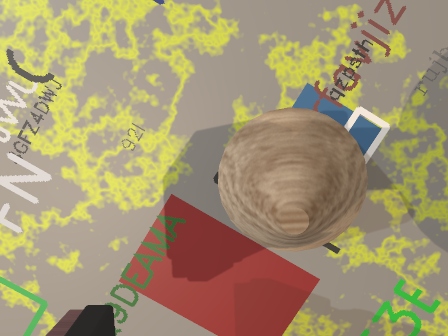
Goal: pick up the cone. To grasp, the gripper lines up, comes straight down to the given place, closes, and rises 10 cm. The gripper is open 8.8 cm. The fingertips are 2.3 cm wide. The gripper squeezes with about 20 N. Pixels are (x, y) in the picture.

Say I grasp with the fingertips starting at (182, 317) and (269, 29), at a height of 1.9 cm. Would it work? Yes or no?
No
